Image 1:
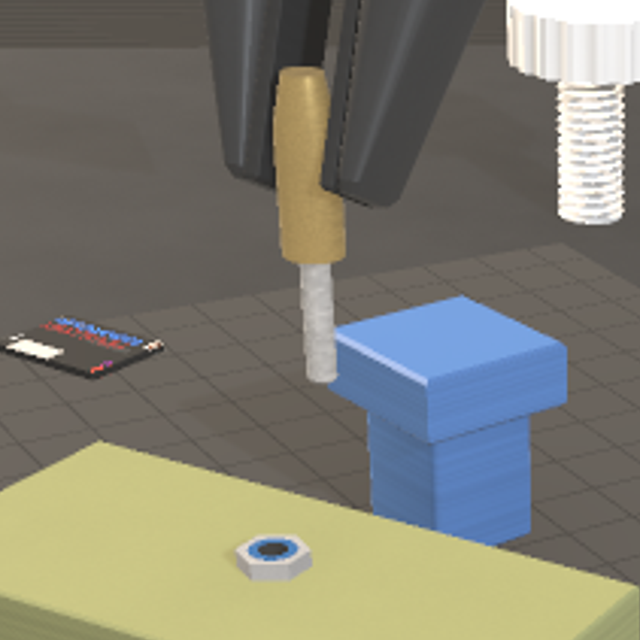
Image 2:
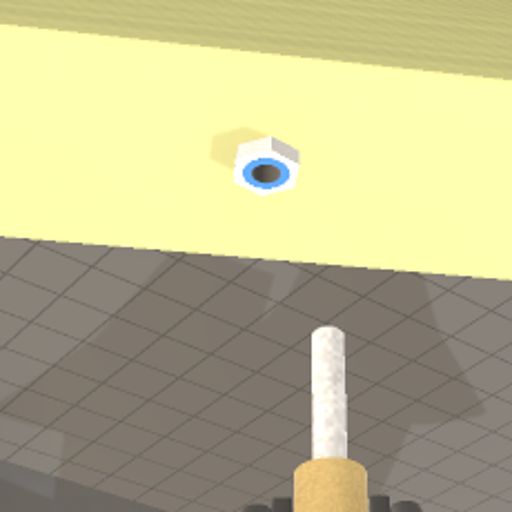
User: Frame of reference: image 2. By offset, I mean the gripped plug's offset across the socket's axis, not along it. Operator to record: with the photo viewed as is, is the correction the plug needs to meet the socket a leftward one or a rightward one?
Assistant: Leftward
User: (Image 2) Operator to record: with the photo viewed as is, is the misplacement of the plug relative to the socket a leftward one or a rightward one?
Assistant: Rightward
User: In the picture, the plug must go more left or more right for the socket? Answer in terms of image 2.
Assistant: More left
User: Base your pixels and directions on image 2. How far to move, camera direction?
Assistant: 1.8 mm away from the camera.
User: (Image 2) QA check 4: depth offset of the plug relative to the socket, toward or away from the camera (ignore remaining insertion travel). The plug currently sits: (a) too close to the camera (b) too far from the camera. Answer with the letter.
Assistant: a
